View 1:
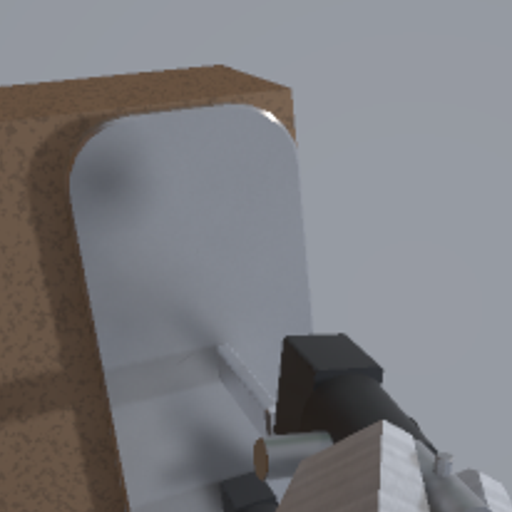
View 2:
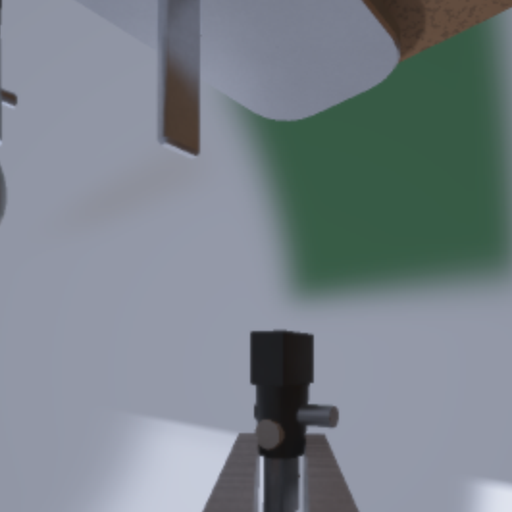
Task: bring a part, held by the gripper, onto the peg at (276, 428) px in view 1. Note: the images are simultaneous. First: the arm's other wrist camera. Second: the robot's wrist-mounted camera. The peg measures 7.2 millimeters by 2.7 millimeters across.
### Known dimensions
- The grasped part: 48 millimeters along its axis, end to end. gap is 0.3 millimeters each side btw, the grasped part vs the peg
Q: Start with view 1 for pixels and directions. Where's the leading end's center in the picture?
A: (309, 383)
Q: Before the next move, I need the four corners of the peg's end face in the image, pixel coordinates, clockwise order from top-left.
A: (270, 413), (278, 410), (282, 444), (273, 446)
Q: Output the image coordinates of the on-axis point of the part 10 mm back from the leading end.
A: (343, 421)
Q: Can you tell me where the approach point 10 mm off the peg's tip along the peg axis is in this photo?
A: (299, 458)
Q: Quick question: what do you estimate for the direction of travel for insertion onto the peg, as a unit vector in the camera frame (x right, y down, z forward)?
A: [-0.47, -0.32, 0.82]
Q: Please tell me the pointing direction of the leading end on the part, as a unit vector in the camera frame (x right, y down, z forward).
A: [-0.46, -0.33, 0.82]
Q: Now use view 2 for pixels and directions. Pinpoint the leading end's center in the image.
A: (283, 332)
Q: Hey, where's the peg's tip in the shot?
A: (179, 151)
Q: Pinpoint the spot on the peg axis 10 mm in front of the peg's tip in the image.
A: (179, 212)
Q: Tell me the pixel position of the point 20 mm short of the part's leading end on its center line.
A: (282, 433)
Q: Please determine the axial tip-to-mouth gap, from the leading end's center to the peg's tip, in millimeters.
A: 29
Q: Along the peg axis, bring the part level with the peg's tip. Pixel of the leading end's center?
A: (284, 186)
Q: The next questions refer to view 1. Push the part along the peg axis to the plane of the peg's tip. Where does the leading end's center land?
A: (234, 304)
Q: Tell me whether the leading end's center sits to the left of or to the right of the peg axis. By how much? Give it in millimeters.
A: 5 mm left
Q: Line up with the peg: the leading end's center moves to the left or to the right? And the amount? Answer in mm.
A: 5 mm right
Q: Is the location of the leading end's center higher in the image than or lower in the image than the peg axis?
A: higher
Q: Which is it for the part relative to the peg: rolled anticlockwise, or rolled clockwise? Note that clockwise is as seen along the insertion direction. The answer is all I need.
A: clockwise
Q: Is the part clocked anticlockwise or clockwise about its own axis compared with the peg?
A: clockwise
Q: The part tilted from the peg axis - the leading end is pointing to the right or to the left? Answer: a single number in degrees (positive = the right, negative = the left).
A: 1
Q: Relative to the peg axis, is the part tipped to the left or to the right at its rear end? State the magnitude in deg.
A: 1° left
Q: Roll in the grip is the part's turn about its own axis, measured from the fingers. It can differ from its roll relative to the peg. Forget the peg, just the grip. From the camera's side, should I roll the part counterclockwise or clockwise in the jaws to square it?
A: clockwise
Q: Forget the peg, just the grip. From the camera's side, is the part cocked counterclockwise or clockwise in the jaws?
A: counterclockwise
